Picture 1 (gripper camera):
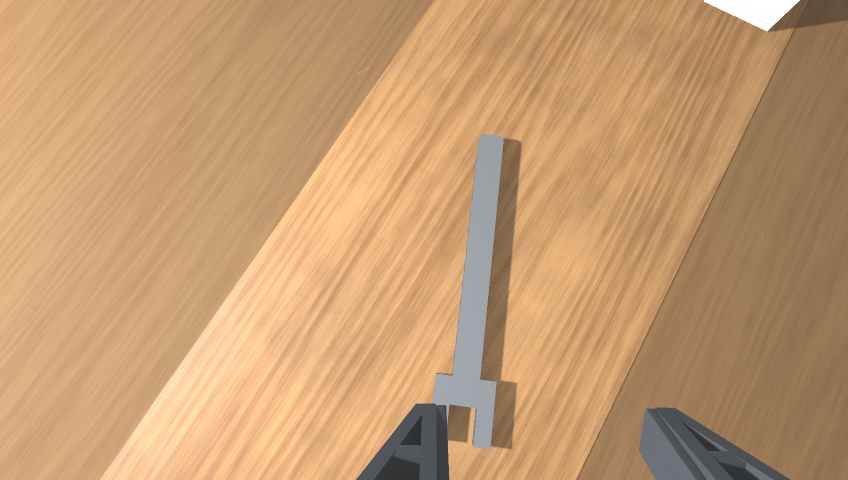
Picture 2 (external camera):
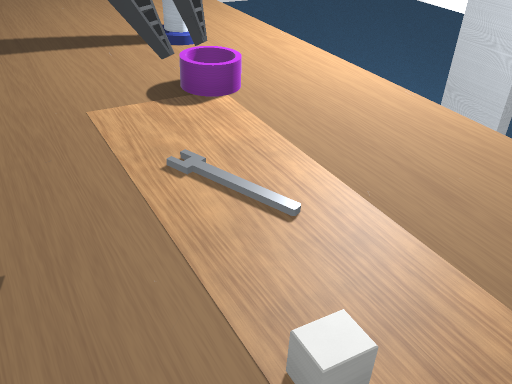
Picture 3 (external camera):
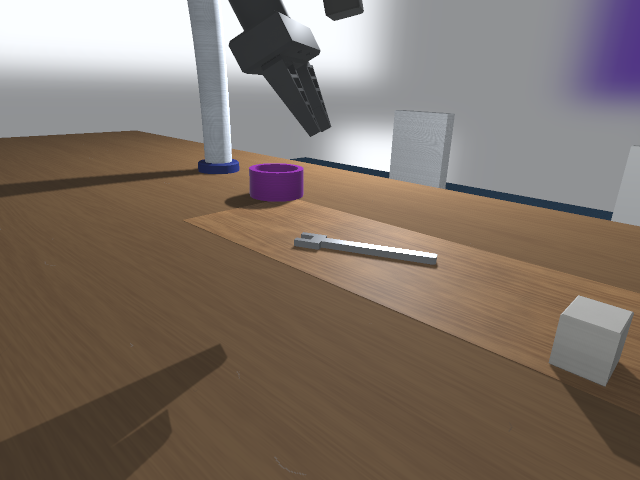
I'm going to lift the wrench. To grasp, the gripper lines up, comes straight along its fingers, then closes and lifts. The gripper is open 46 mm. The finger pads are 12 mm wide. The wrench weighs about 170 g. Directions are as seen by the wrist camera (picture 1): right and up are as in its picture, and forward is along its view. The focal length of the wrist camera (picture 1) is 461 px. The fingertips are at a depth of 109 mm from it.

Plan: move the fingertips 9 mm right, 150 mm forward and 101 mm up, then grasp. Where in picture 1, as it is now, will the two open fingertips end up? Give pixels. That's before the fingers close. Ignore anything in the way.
(449, 138) and (532, 138)

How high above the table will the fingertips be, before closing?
15 mm

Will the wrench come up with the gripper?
No

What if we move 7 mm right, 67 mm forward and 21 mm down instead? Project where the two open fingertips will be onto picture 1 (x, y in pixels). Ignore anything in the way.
(455, 411) and (576, 413)

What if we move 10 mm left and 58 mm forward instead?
(411, 361) and (538, 363)

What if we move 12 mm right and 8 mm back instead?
(502, 439) and (713, 443)

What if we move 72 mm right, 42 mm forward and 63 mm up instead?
(658, 181) and (799, 182)

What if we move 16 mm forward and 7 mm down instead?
(443, 427) and (613, 430)

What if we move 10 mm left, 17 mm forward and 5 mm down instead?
(407, 417) and (576, 420)

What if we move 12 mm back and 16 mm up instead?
(448, 371) and (668, 374)
